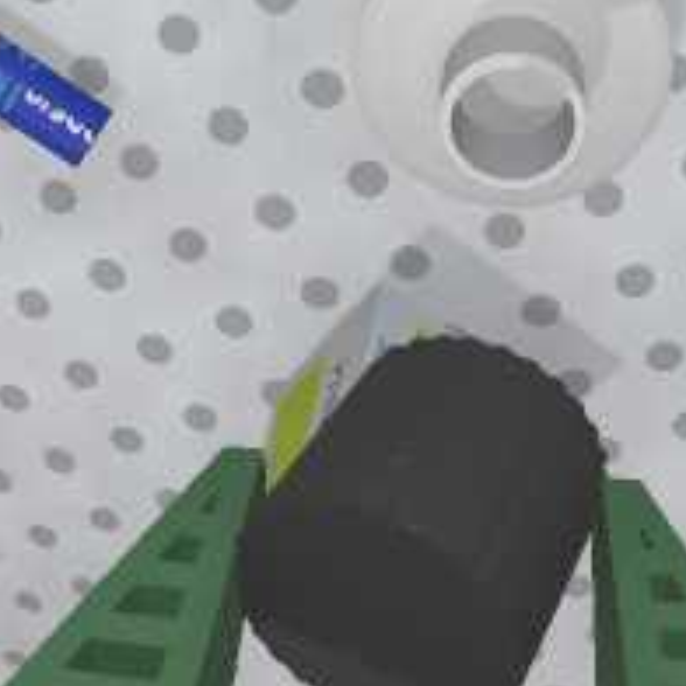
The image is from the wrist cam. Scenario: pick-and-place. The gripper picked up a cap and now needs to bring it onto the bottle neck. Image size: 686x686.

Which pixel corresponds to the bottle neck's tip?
[512, 125]

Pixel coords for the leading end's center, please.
[476, 451]

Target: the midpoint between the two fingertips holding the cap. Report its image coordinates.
[430, 491]

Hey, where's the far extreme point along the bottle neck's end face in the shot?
[511, 189]

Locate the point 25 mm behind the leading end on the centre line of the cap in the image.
[383, 604]

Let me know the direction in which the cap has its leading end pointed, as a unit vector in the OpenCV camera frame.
[0.34, -0.48, 0.81]

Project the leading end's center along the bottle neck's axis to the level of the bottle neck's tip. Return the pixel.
[488, 145]

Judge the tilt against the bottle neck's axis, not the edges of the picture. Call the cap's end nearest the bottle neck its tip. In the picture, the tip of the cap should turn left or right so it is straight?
left

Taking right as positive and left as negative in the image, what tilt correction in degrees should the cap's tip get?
-19°

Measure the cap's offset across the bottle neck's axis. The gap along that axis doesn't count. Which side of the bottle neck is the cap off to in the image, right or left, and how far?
Left, 4.0 mm

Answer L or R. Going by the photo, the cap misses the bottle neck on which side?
L

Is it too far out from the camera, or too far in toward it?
Too far out from the camera, 3.8 mm.
